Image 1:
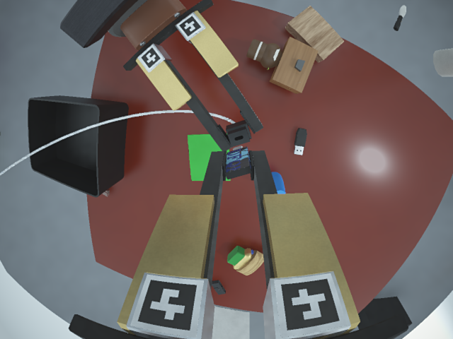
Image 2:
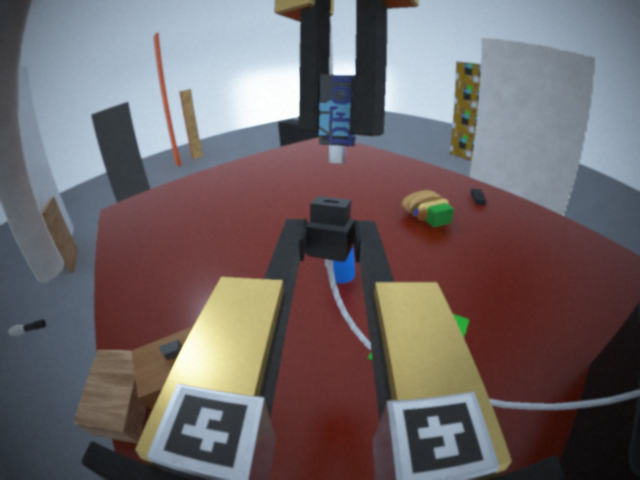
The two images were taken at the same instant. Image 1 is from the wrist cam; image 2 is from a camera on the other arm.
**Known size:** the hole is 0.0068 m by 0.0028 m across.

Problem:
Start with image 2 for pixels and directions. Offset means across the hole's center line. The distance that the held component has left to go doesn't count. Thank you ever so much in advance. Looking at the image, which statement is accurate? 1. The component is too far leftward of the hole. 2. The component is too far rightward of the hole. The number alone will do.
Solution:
2

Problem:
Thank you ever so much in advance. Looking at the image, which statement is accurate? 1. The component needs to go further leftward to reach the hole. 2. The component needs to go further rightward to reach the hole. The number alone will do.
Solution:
1

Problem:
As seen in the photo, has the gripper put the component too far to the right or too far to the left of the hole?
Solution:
It has put it too far to the right.
